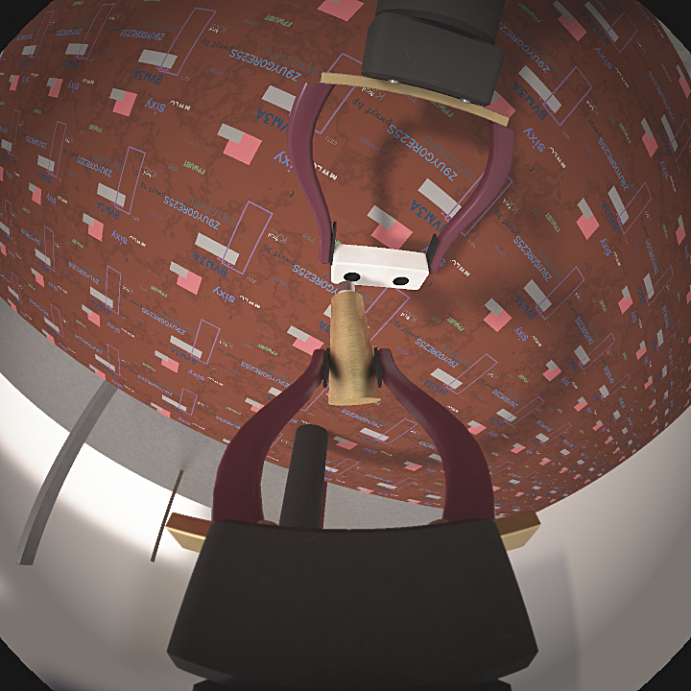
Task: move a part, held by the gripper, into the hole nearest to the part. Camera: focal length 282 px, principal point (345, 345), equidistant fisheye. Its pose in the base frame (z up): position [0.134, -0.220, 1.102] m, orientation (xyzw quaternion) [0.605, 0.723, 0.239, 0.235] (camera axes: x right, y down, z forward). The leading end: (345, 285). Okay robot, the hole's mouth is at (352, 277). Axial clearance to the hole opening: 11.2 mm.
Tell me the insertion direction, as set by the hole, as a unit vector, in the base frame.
[-0.49, -0.13, -0.86]

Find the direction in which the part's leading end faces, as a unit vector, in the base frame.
[-0.51, -0.19, -0.84]

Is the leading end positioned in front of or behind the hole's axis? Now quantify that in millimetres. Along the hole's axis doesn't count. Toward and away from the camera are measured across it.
8 mm in front

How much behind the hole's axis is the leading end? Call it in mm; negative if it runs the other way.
-8

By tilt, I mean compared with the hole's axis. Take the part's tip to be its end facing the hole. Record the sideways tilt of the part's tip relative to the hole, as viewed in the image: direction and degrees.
Left, 4°

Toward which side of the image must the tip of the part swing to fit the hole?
Right
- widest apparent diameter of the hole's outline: 17 px
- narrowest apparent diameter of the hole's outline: 9 px
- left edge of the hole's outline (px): (343, 277)
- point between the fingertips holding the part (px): (352, 354)
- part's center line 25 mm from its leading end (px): (348, 321)
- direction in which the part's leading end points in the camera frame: [-0.07, -0.94, 0.32]
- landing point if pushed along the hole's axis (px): (345, 270)
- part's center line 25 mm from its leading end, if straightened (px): (345, 321)
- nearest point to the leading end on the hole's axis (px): (352, 291)
